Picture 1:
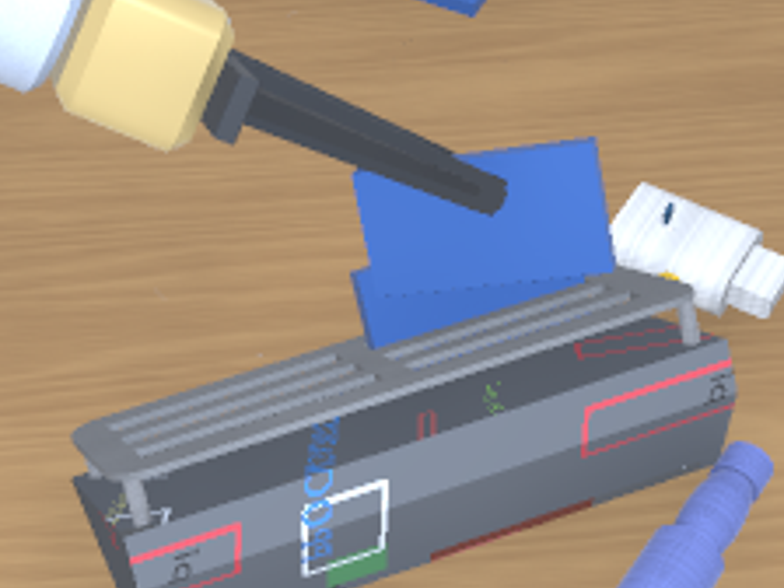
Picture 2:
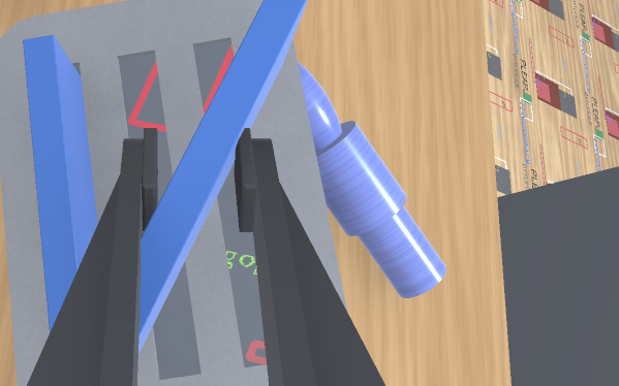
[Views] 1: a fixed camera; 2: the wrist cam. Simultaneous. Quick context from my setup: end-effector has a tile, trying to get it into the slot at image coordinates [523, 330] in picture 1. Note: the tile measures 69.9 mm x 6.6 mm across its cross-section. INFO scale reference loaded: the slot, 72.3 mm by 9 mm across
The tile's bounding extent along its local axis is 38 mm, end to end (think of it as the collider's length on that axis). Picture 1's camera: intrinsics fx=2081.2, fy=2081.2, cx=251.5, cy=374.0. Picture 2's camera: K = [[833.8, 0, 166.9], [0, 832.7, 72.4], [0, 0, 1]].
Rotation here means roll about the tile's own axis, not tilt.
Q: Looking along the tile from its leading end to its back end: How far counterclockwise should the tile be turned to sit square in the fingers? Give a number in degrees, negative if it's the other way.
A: -27.0
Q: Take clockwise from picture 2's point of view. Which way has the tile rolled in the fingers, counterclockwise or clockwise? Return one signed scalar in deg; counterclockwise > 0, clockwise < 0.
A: -27.0
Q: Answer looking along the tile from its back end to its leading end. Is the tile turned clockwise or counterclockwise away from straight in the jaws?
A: clockwise
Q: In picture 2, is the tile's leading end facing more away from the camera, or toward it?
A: away
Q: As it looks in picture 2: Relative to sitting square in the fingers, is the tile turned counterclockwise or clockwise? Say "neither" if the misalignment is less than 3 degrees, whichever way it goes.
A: clockwise
